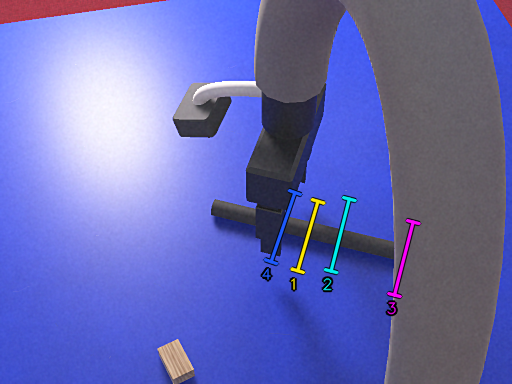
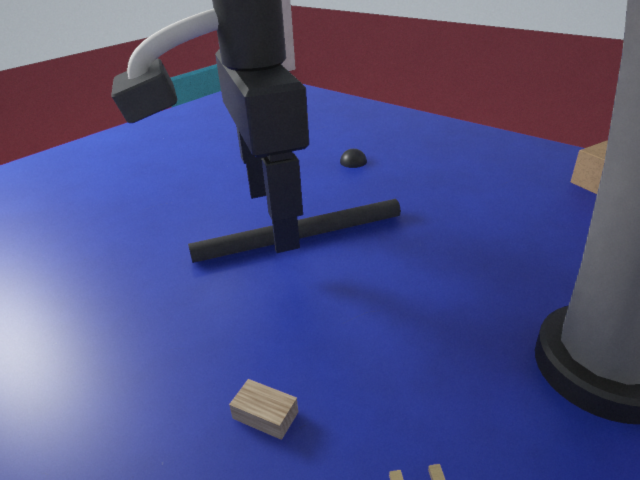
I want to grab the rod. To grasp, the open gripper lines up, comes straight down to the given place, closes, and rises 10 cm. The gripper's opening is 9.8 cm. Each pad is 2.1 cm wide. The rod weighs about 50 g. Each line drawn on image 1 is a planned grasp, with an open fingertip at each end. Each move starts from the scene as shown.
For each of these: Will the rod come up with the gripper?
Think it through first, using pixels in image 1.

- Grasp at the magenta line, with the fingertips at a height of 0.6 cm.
Open fingertips: (394, 295) and (413, 222)
Way in: clear.
The fingers overlap it by 1.3 cm from their tips.
Width at the pads: 1.7 cm
Once gripped, the pads press on it head-on.
Weight: about 50 g
Center of mass: (305, 229), 10.4 cm horizontally from the middle of where it's gripped
The pads can hold that.
Answer: Yes

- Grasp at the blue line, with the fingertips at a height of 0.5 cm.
Open fingertips: (271, 261) and (294, 192)
Way in: clear.
The fingers overlap it by 1.3 cm from their tips.
Width at the pads: 1.8 cm
Once gripped, the pads press on it head-on.
Weight: about 50 g
Center of mass: (305, 229), 2.4 cm horizontally from the middle of where it's gripped
The pads can hold that.
Answer: Yes
